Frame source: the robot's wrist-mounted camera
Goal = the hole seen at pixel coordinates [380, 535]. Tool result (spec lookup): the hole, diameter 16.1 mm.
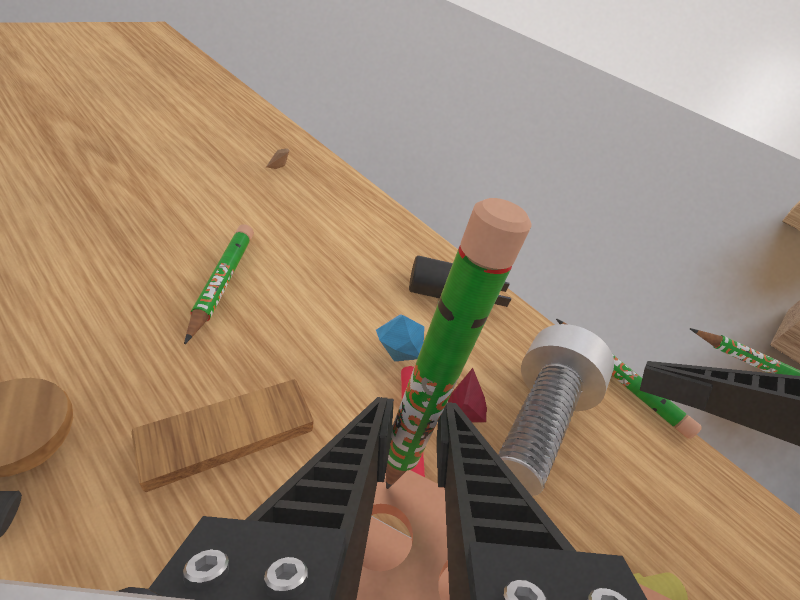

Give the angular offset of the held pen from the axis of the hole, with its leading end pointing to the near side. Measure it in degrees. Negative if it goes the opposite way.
-1
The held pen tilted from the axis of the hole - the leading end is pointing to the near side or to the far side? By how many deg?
far side, 1°
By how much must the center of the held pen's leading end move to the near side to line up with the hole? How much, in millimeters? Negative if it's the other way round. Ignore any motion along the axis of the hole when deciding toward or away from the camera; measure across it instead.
12.4
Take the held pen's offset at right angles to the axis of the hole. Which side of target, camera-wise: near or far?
Far.
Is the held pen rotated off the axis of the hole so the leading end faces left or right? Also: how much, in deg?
left, 12°
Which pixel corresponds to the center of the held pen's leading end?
[387, 487]
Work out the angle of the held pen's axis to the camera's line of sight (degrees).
29°
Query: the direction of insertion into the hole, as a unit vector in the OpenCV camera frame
[-0.02, 0.78, 0.63]
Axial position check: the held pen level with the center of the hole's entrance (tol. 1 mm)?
yes
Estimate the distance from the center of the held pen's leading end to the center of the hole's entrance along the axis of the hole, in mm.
0.2 mm
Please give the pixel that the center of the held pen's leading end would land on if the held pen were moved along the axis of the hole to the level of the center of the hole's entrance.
[387, 487]
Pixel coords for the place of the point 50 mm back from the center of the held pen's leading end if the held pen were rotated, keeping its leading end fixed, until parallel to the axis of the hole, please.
[387, 359]
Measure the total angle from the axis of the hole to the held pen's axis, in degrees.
12°
